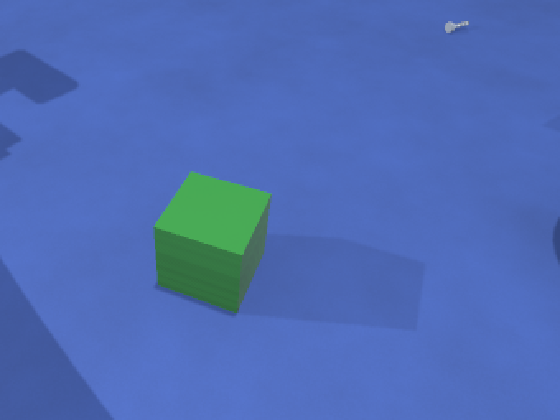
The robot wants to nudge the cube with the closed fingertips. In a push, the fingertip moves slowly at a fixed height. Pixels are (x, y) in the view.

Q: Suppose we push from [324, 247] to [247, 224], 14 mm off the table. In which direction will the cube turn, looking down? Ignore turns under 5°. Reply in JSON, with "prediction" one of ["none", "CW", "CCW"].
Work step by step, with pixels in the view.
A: In the view, it goes mostly left.
The center of mass is at [213, 240]. Projected to the push's height, it's at [213, 245].
The push's line passes above the center of mass.
Pushing left, above the center of mass, turns it counterclockwise.
Answer: {"prediction": "CCW"}
